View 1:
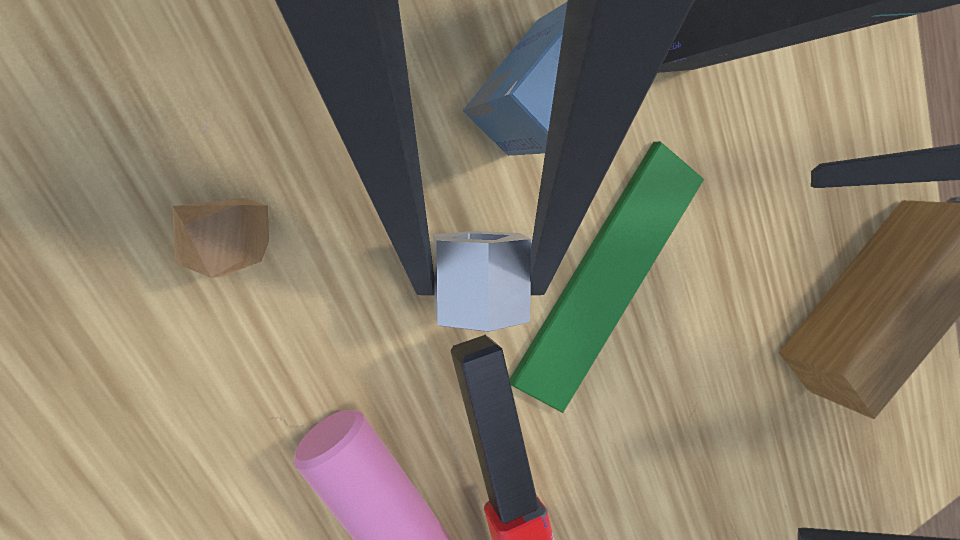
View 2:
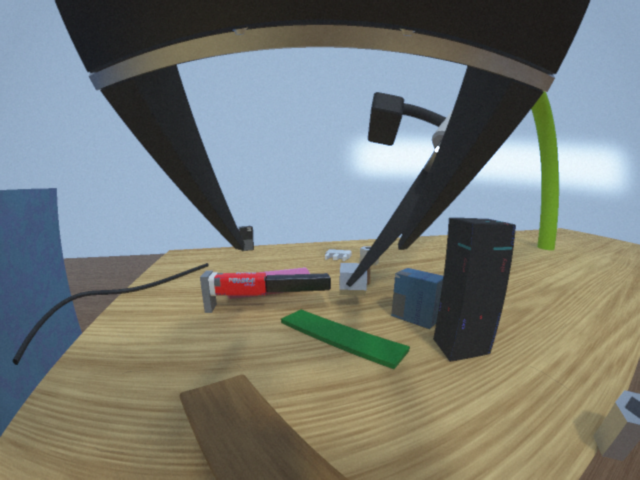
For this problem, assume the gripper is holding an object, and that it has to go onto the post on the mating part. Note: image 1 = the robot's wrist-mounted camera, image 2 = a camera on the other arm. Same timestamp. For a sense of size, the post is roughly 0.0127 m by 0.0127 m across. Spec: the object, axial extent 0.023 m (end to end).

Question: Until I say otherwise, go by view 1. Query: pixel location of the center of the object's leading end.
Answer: [480, 317]
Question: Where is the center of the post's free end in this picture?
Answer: [474, 344]
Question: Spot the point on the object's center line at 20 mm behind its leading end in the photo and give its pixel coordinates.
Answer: [480, 247]
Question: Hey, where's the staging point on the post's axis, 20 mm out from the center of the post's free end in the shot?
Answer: [458, 280]
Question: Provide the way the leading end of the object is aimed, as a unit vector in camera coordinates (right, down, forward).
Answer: [0.00, 0.98, 0.19]
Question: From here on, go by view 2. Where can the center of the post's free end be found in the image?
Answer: [329, 281]
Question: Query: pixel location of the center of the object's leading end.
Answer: [340, 278]
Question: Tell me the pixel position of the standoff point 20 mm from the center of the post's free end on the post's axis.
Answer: [351, 280]
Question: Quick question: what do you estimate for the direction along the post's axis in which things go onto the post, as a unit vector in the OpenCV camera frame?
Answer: [-0.99, 0.02, -0.12]
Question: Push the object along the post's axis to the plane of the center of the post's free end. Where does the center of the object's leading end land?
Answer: [330, 279]
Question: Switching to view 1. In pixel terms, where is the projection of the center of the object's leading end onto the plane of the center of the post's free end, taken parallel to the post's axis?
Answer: [487, 345]
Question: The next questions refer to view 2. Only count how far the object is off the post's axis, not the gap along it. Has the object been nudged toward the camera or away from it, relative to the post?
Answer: Toward it
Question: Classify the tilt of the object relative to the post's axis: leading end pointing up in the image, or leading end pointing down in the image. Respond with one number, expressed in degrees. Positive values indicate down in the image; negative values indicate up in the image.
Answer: -5
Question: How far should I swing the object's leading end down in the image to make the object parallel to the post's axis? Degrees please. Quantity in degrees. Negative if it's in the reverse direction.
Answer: 5
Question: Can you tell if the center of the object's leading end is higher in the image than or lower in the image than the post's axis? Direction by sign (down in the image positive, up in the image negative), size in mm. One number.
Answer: -2
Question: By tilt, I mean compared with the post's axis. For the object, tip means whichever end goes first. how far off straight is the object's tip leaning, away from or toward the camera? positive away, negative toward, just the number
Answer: +13°
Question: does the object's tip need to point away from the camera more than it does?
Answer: no
